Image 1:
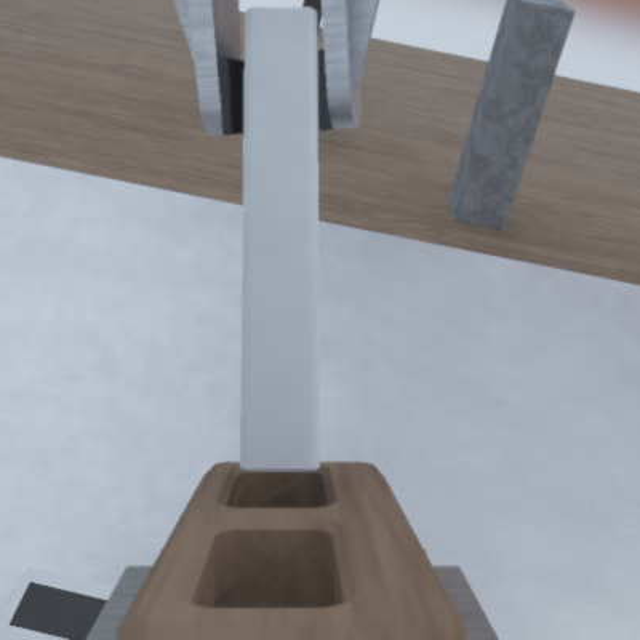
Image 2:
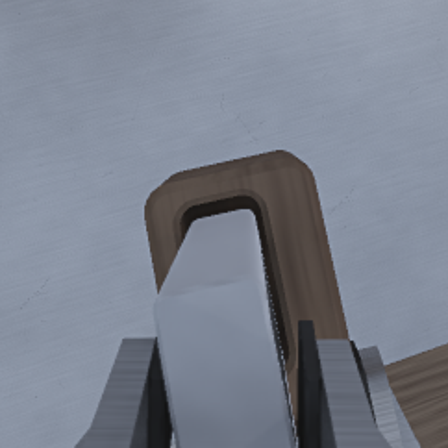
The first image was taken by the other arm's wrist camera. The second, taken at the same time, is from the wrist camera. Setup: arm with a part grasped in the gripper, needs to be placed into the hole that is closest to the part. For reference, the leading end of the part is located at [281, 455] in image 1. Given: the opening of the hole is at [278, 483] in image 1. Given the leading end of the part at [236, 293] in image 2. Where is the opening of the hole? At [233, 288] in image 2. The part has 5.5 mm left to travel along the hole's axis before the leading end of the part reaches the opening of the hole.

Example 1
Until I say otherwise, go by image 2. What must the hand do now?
It's lined up and straight, so guide it straight in.
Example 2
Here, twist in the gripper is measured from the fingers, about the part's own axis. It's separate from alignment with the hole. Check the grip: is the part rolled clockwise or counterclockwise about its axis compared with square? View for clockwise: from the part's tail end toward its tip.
Counterclockwise
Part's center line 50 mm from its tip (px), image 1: [281, 218]
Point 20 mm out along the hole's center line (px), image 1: [278, 384]
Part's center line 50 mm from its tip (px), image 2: [234, 347]
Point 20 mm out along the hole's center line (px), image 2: [233, 305]
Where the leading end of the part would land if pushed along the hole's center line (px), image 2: [236, 289]
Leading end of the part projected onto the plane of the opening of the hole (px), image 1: [281, 483]
